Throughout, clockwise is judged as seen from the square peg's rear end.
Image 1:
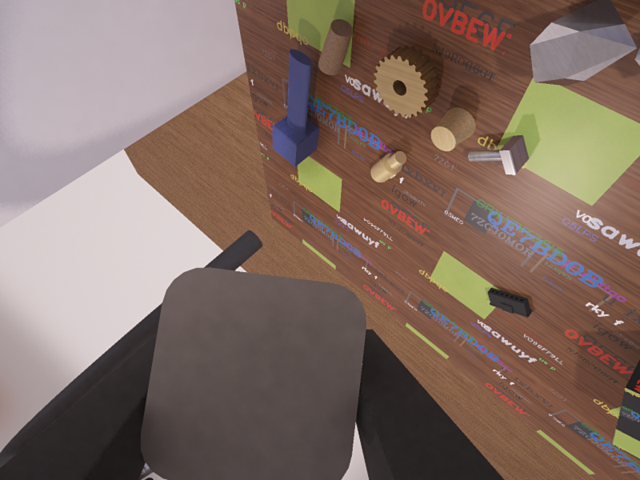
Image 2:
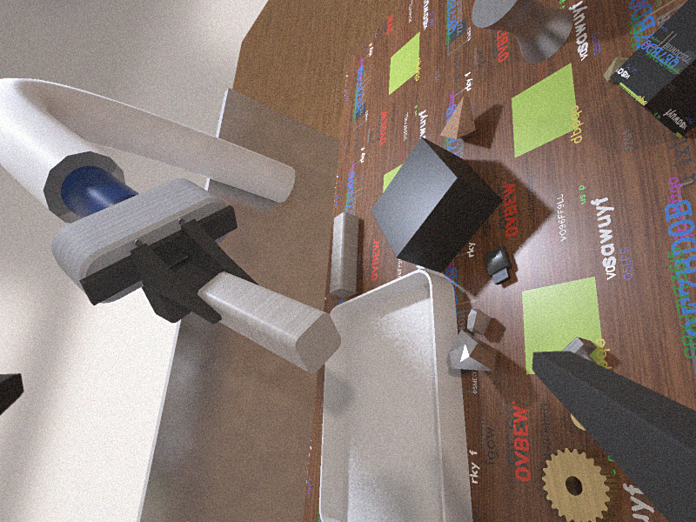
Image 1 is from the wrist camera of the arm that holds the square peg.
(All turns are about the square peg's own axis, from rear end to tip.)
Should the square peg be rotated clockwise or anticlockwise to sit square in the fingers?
Anticlockwise
